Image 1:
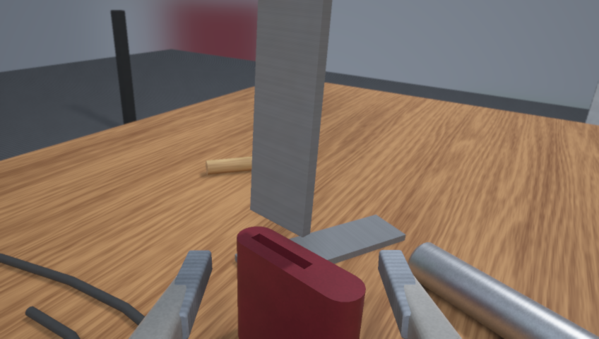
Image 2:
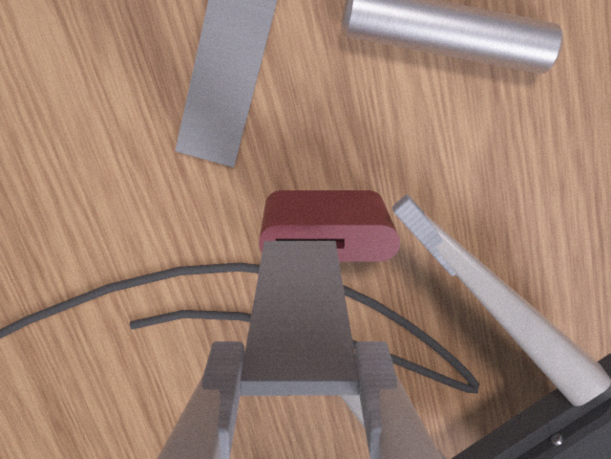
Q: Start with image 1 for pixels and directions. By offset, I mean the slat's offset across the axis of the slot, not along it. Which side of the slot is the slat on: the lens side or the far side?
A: the far side
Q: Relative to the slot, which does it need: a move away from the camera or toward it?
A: toward
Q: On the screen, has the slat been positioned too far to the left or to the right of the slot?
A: It has been positioned too far to the left.
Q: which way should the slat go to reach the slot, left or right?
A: right
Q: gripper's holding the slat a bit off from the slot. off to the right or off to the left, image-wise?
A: to the left
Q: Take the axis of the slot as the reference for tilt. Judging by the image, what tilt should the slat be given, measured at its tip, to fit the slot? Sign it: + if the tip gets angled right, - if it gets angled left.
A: 2°
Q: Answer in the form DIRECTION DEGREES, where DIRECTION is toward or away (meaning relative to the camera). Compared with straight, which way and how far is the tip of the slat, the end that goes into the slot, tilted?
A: toward 2
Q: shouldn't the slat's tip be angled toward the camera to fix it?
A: no
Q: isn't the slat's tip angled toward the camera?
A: yes
